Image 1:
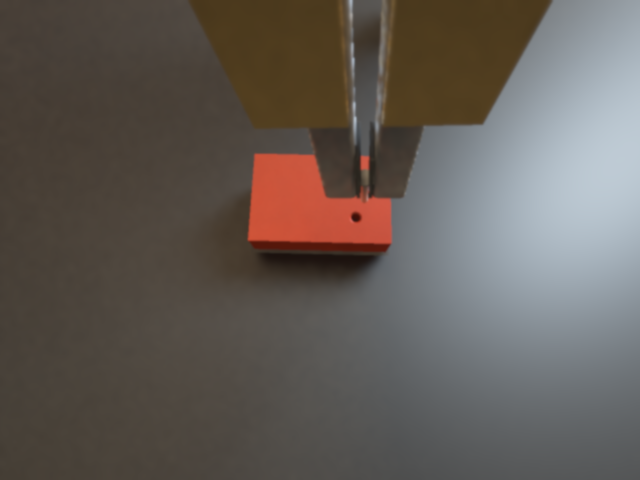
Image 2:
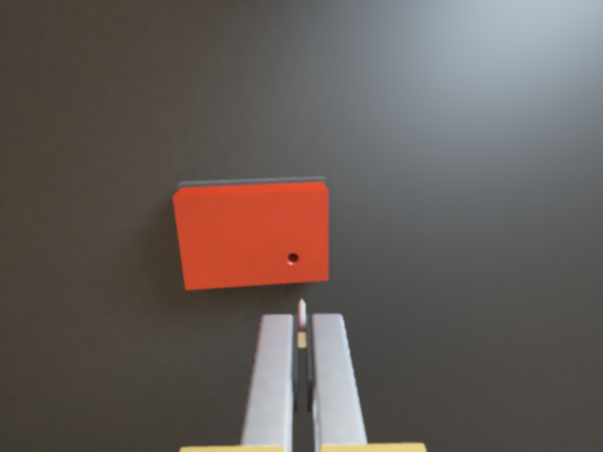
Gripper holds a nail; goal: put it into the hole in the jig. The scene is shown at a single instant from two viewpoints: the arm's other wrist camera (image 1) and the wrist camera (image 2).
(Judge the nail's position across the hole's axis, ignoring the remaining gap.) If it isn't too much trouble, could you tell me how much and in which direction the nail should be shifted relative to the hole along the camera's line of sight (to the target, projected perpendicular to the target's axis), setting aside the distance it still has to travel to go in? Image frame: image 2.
4.5 mm toward the camera
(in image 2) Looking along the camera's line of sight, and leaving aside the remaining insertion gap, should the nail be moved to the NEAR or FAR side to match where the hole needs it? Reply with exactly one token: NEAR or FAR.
NEAR
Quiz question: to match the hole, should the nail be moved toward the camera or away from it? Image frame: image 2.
Toward it
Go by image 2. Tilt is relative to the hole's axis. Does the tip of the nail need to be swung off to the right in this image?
No.
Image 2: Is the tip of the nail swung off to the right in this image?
Yes.
